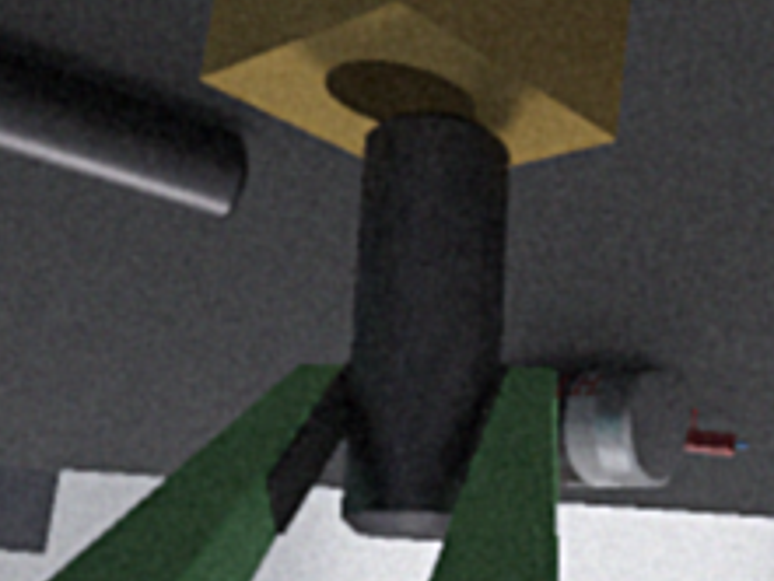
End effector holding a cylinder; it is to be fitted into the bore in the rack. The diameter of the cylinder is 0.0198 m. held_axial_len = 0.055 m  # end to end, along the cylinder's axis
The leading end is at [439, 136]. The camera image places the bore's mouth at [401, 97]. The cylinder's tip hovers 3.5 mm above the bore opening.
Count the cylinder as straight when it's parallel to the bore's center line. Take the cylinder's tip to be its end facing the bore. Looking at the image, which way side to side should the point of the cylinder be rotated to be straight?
Right
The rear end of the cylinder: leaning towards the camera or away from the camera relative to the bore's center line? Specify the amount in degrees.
1.8 degrees towards
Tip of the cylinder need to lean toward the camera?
Yes
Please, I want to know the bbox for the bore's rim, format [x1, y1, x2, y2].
[323, 59, 476, 131]
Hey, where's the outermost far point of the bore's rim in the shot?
[398, 128]
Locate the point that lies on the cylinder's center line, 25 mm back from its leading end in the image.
[429, 311]
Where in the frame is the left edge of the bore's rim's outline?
[323, 81]
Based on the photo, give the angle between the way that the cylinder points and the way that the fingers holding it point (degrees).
52.5
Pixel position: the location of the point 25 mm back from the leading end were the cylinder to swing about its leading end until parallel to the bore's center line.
[415, 311]
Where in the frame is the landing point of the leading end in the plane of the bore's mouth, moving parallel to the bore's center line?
[442, 113]
